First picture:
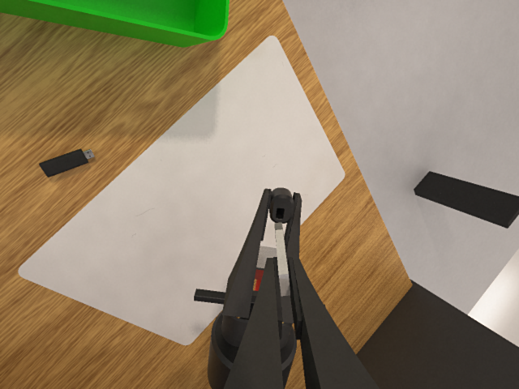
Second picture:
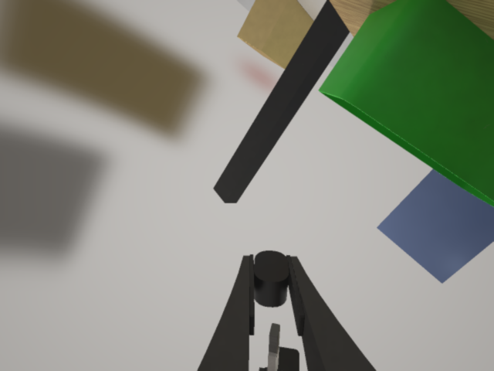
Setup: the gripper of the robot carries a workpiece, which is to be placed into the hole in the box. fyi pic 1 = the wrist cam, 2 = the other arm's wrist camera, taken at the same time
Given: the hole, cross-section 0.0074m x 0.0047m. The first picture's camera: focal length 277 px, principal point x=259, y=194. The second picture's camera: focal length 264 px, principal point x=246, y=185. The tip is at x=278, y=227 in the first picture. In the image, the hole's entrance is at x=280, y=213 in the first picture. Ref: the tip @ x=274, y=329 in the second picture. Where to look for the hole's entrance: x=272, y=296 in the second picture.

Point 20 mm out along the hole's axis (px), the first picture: x=282, y=227
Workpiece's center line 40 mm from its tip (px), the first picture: x=283, y=272
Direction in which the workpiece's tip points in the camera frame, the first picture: [0.01, -0.38, 0.93]
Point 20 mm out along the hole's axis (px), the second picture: x=270, y=326
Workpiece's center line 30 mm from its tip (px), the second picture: x=272, y=370
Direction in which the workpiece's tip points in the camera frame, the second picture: [0.00, -0.93, -0.36]
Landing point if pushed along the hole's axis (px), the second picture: x=277, y=295
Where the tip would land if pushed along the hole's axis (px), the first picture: x=276, y=212

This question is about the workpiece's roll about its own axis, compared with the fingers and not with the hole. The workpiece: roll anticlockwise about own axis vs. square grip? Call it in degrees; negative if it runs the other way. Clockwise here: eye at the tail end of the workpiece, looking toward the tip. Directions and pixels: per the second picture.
7

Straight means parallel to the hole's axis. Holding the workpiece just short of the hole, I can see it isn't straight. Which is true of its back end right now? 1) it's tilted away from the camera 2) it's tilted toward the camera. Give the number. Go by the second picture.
2

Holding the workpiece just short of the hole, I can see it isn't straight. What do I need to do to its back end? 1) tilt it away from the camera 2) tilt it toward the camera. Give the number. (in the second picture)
1

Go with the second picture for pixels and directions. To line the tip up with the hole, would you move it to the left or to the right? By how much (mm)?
Left, 2.3 mm

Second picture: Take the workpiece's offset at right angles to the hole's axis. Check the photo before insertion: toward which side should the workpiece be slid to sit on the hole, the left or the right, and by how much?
The left, 2.3 mm

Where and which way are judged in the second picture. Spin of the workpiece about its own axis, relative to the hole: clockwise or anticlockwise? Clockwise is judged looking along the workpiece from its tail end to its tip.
Anticlockwise

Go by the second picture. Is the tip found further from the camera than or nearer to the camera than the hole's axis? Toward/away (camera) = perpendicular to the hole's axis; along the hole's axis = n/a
Further

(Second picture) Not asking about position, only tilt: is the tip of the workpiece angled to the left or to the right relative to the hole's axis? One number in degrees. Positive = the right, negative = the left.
0
